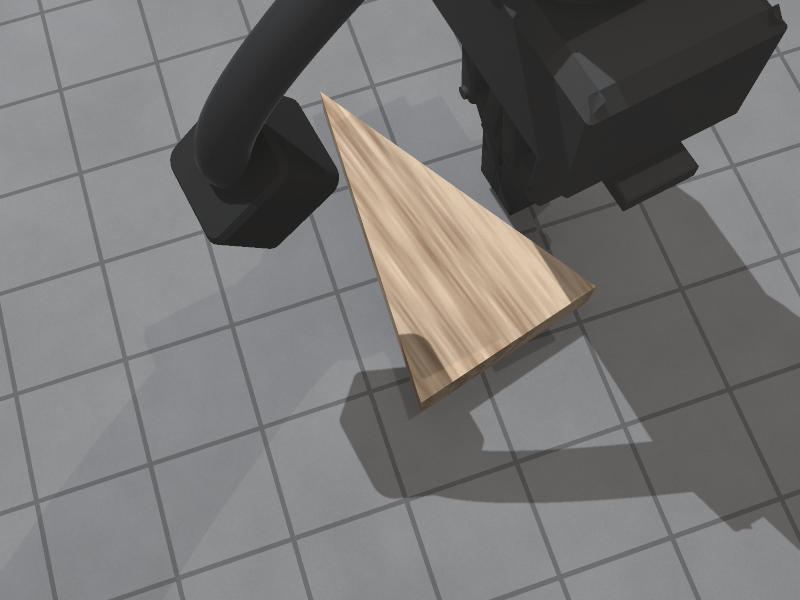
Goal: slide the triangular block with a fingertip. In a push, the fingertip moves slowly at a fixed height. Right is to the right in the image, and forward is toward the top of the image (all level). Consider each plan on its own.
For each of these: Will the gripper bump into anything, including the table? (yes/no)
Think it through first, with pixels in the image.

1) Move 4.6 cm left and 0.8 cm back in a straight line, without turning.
Path of the gripper's tip: (520, 180) to (392, 200)
Height above the table: 0.8 cm to 0.8 cm
After 0.9 cm, a finger hits the triangular block at (487, 211).
Answer: yes

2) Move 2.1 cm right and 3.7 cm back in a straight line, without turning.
Path of the gripper's tip: (520, 180) to (584, 274)
Height above the table: 0.8 cm to 0.8 cm
After 1.6 cm, a finger hits the triangular block at (536, 244).
Answer: yes

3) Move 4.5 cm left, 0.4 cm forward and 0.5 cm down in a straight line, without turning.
Path of the gripper's tip: (520, 180) to (397, 176)
Height above the table: 0.8 cm to 0.3 cm
After 1.0 cm, a finger hits the triangular block at (482, 206).
Answer: yes
